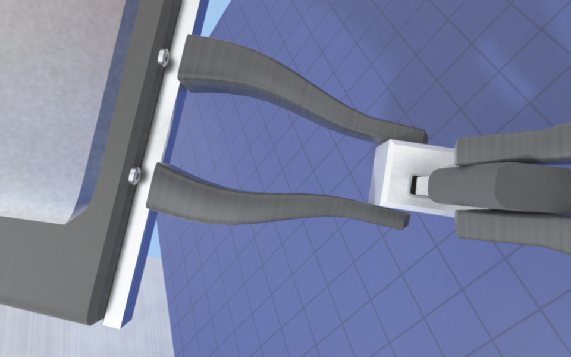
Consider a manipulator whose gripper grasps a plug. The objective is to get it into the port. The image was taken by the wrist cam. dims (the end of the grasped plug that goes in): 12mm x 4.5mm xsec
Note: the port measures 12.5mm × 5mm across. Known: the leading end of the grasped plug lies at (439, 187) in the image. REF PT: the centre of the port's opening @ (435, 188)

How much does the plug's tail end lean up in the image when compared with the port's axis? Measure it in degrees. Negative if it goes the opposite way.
-0.4
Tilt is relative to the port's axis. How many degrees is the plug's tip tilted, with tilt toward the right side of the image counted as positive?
-5.6°
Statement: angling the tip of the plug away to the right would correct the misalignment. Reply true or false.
true
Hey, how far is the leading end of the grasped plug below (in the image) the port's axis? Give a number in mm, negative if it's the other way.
0.0
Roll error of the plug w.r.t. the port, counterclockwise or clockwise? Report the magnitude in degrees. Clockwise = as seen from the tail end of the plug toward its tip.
Counterclockwise, 3.1 deg
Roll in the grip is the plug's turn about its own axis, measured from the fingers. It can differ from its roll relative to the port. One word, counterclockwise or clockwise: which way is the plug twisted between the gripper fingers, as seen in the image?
clockwise
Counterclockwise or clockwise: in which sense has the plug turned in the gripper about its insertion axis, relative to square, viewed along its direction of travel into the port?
Clockwise
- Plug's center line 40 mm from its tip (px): (528, 188)
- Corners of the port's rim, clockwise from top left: (412, 174), (460, 182), (457, 201), (409, 193)
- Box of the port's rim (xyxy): [409, 174, 460, 201]
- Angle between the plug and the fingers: 32.1 deg
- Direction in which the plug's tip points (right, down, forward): [-0.05, 0.02, 1.00]
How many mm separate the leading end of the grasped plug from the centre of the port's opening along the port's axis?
Unclear from nearly end-on: roughly 1 to 16 mm. A side view would help.
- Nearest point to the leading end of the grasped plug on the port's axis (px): (439, 187)
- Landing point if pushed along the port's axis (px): (435, 188)
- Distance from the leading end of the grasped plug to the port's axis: 0.0 mm
